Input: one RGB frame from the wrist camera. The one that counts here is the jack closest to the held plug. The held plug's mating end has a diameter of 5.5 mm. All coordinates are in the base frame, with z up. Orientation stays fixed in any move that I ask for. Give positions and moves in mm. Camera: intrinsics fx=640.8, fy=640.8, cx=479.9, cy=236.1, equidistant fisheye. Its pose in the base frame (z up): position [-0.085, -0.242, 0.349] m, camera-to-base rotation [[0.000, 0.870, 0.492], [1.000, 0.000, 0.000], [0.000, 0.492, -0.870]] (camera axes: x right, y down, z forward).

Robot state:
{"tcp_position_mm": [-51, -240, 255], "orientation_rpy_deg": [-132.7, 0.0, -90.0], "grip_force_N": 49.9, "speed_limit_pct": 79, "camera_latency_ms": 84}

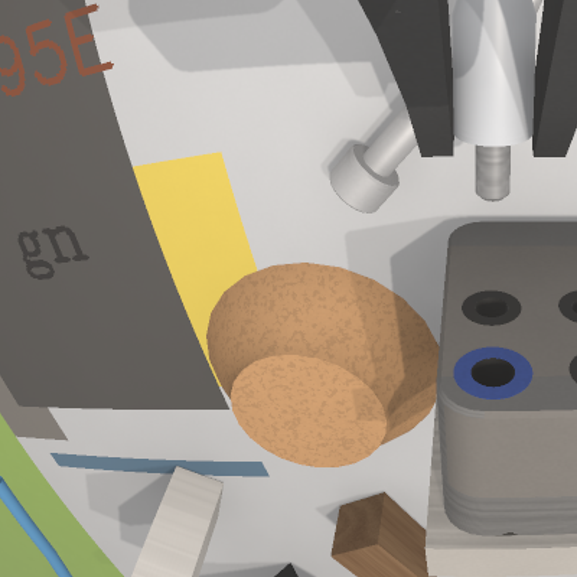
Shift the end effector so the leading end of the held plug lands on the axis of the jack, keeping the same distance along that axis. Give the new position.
[-51, -240, 255]
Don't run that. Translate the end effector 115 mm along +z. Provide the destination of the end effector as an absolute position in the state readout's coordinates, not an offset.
[-51, -240, 370]
